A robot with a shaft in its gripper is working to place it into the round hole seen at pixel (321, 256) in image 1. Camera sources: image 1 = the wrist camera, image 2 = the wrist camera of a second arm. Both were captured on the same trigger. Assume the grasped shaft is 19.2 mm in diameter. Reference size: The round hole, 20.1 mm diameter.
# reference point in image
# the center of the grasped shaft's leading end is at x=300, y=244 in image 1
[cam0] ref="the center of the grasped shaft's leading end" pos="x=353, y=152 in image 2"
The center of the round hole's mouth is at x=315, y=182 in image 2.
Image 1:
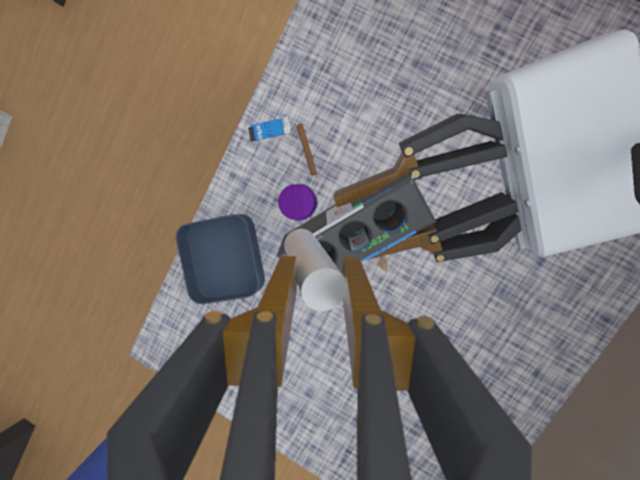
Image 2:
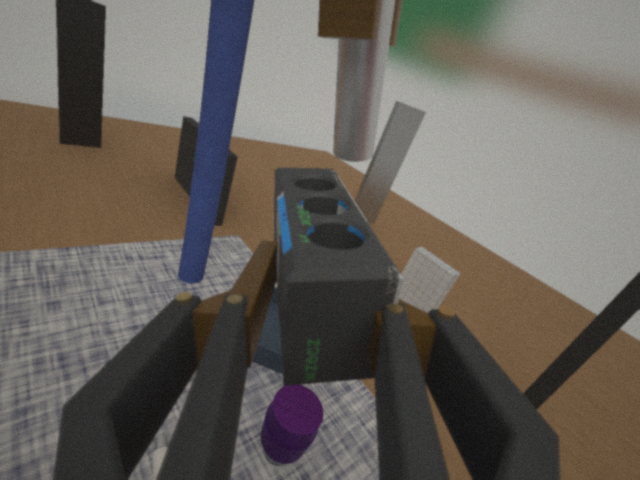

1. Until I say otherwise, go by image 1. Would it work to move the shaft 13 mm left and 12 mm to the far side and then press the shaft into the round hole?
No. That move goes the wrong way. Swing the shaft's tail end 13 degrees left and 3 degrees to the far side, pivoting on its leading end. Shift the shaft 13 mm right and 12 mm to the far side. Then slide it straight in.
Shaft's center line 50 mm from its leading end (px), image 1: x=318, y=278
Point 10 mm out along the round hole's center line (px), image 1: x=321, y=262
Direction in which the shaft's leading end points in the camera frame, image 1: [-0.20, -0.27, 0.94]
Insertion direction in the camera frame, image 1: [0.03, -0.31, 0.95]
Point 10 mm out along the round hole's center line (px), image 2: x=316, y=161
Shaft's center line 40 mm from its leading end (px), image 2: x=362, y=57
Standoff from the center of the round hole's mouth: 14 mm
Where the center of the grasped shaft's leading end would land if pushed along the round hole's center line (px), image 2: x=349, y=180
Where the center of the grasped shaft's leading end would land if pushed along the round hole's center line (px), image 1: x=301, y=237
